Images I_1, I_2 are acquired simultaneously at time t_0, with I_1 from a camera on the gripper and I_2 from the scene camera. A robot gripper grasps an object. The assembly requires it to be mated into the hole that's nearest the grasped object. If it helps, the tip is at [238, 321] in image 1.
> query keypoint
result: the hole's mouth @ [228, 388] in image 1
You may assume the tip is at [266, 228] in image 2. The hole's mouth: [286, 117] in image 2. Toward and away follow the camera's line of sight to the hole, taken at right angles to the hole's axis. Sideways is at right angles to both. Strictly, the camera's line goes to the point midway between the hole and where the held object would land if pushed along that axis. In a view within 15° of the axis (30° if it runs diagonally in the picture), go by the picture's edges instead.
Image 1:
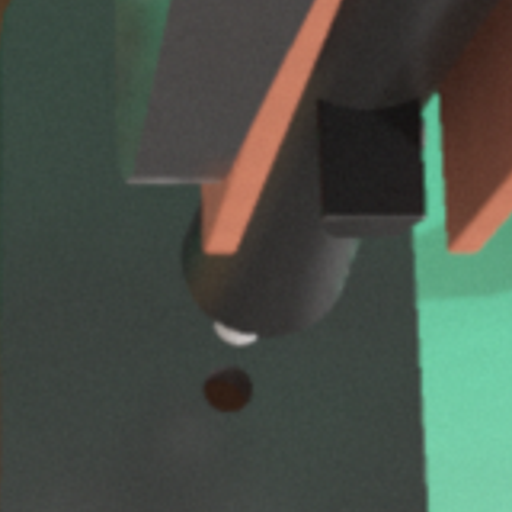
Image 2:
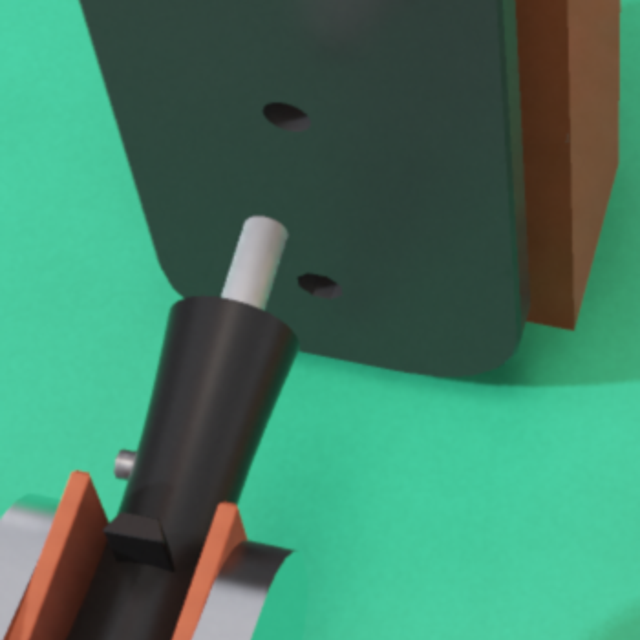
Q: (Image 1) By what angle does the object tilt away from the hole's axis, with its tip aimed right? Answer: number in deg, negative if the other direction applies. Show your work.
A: Tip at [238, 321]
30 mm back along its center line: [349, 52]
If it were straight, that would be at [361, 53]
The difference has a component of 11.0 px left
At about 21.87 px/mm, that's 11.0 / 21.87 = 0.5 mm
Its back end leans asin(0.5 / 30) = 1° that way, so its tip points right
So: 1
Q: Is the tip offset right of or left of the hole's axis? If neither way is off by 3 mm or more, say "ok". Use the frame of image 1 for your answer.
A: ok
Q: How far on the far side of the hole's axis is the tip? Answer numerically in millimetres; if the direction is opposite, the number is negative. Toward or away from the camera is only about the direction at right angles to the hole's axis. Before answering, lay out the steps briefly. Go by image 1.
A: Image 1: tip at [238, 321], hole at [228, 388]
Image 2: tip at [266, 228], hole at [286, 117]
Let g be the gap along the axis, d the offset away from image 1's camera, and s the offset to the right in image 1
s ≈ -1.6 mm
In image 1 it looks 4.6 mm out along the axis: 0.38 g + 0.93 d + 0.02 s = 4.6
In image 2 it looks 9.1 mm out along the axis: 0.86 g + 0.51 d - 0.09 s = 9.1
Solving: g = 9.8 mm, d = 1.0 mm
So: 1.0
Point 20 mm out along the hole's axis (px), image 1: [284, 279]
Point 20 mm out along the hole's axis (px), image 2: [216, 322]
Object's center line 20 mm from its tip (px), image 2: [198, 442]
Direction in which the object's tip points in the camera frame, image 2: [0.18, -0.87, 0.47]
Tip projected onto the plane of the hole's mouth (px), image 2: [300, 129]
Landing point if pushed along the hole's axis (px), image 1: [215, 370]
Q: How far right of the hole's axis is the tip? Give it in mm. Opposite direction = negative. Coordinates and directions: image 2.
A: 1.4
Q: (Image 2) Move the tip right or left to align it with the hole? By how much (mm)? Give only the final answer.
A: Left, 1.4 mm
